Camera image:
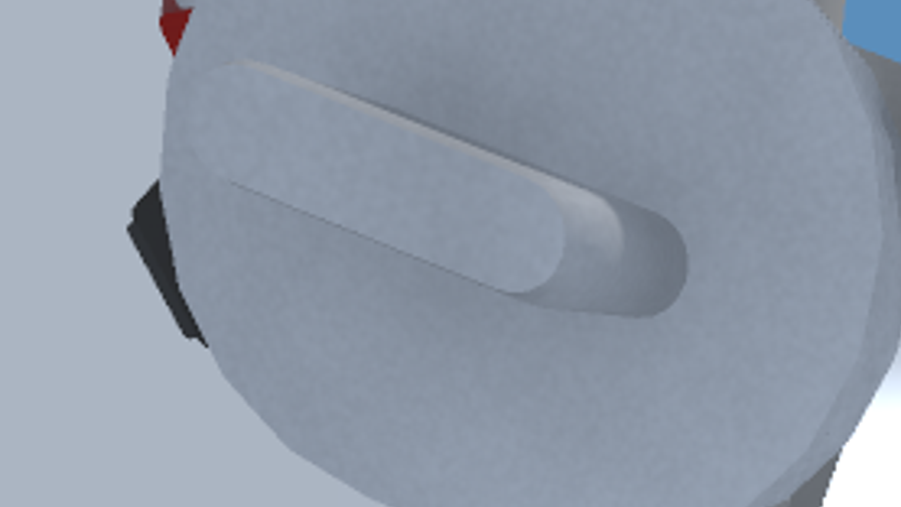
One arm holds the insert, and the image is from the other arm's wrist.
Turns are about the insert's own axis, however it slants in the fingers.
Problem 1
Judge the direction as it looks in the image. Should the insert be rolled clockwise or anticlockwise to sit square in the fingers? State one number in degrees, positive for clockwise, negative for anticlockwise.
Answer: -27

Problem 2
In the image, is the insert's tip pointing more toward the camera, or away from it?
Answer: Toward

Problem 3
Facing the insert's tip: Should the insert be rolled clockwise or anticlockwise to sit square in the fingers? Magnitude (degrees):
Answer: Anticlockwise, 27 degrees

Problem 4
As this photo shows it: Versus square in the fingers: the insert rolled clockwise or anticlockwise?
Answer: Clockwise

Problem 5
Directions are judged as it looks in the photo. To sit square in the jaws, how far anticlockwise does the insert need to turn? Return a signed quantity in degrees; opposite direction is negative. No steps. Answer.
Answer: 27
